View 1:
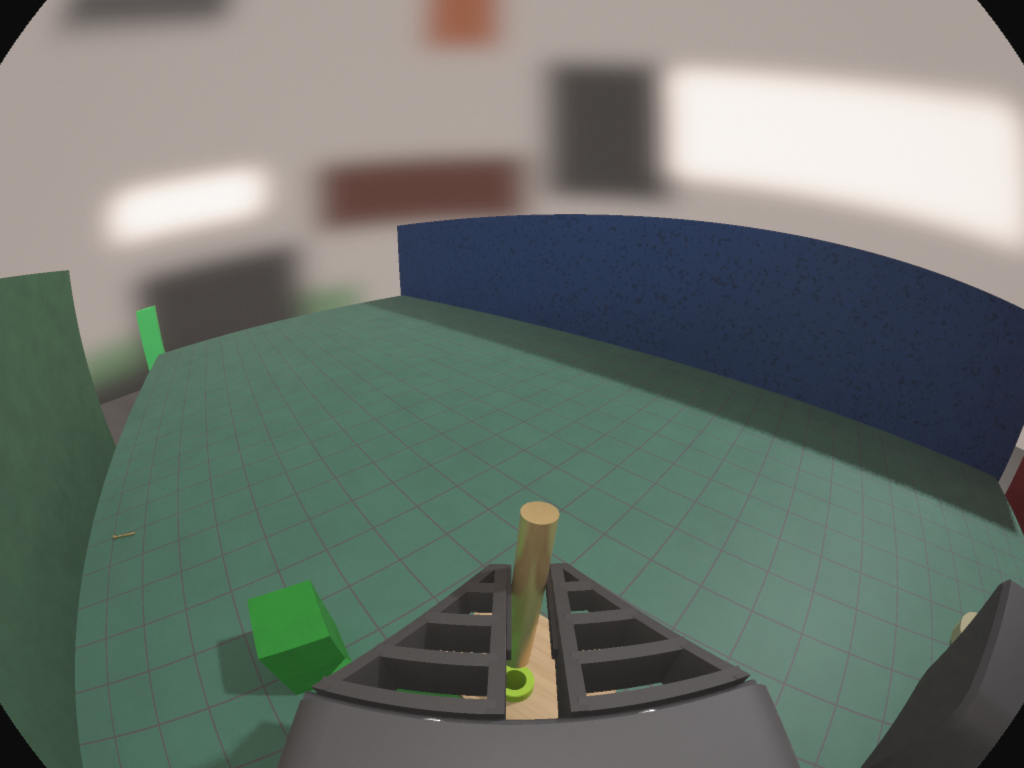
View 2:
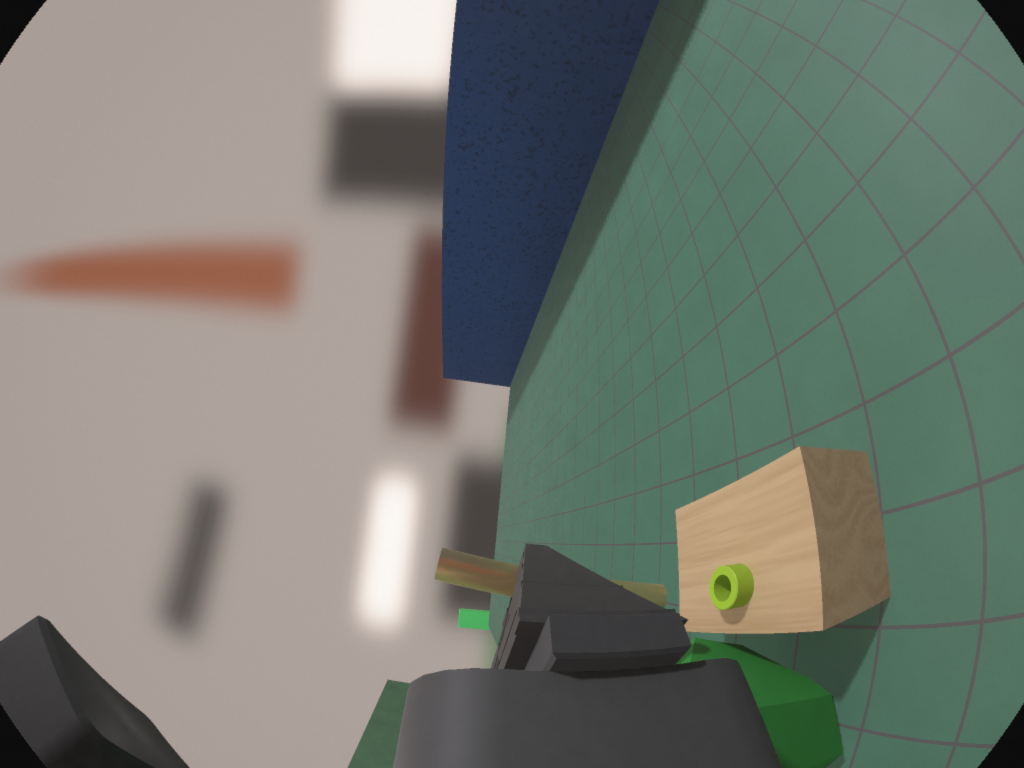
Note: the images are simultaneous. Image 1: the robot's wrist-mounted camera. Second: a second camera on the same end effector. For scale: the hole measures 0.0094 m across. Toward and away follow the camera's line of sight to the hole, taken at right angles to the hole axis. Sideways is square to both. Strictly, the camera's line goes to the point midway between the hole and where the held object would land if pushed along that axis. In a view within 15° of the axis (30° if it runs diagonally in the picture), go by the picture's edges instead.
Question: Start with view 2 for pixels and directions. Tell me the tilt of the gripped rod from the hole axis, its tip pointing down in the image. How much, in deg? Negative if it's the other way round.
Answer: 8
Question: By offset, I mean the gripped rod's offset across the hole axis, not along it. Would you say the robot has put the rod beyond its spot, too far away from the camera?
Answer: No
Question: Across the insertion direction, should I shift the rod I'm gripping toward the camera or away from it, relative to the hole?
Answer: I should shift it away from the camera.
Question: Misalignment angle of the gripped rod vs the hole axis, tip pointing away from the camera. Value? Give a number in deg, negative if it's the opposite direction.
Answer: 0
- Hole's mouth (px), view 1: (514, 679)
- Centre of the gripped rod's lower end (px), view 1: (516, 657)
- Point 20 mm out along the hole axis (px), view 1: (514, 660)
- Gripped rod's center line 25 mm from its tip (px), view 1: (523, 616)
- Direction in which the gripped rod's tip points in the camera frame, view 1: [-0.08, 0.95, 0.29]
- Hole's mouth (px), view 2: (722, 588)
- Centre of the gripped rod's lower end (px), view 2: (659, 599)
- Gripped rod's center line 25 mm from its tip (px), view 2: (581, 591)
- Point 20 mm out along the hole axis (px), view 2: (673, 594)
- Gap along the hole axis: 26.1 mm
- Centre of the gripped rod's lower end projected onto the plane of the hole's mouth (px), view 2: (724, 590)
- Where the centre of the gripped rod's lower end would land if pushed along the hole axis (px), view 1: (515, 683)
